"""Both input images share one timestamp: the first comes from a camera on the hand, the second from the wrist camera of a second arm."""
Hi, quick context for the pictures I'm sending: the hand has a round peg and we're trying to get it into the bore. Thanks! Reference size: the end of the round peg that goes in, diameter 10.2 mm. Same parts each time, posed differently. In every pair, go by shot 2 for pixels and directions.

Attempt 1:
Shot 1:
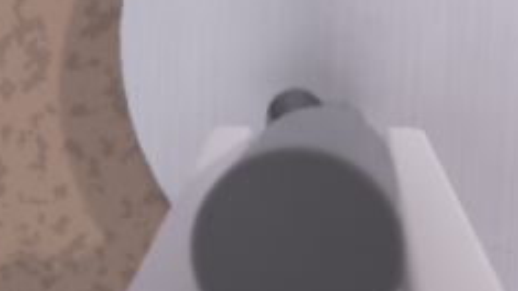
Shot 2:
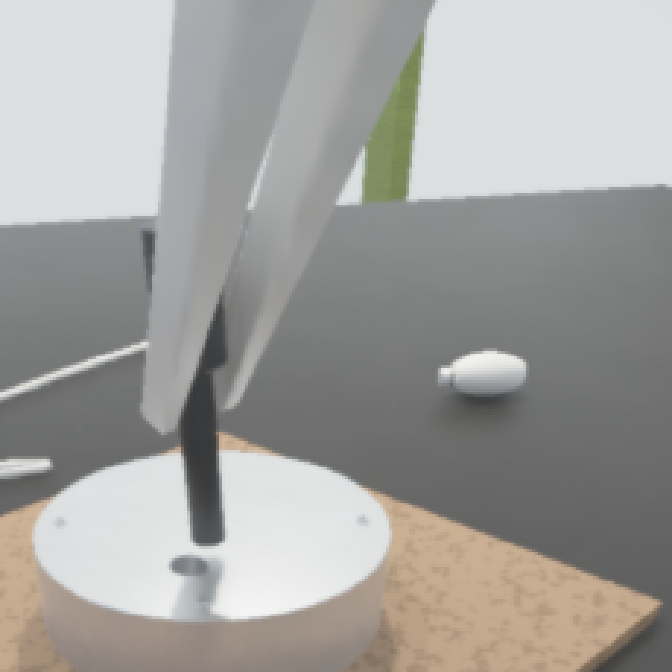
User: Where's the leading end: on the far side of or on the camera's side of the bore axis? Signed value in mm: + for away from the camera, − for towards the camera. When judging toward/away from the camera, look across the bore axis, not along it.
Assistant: 4.7
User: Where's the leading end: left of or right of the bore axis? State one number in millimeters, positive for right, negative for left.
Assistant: 5.5
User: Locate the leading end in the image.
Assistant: (208, 540)

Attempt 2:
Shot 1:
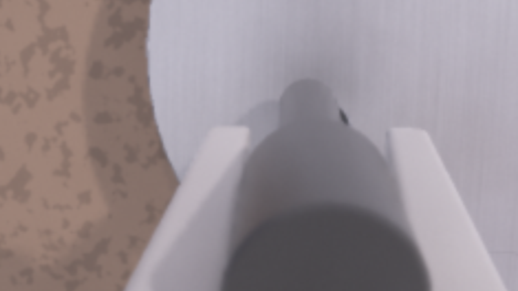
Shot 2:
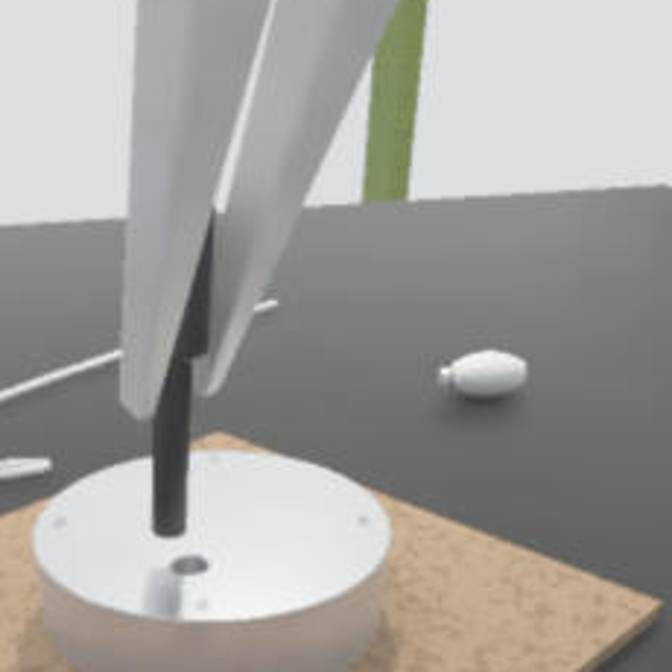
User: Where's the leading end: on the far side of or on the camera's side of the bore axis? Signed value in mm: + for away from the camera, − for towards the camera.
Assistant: 2.8
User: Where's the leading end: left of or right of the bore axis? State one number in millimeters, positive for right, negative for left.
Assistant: -5.5
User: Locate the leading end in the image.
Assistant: (169, 531)
